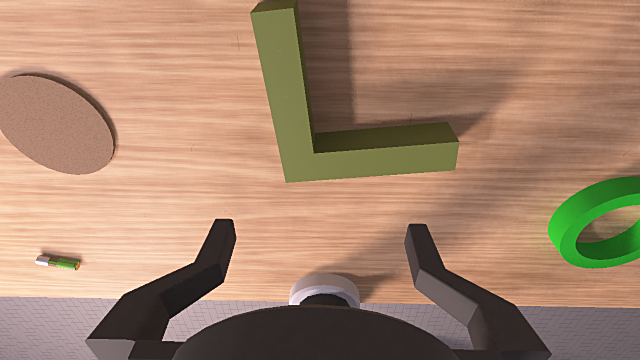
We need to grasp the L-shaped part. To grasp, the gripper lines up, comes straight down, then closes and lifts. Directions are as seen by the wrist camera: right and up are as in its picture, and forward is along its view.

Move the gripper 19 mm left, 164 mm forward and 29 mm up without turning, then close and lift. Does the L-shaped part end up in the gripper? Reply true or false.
false
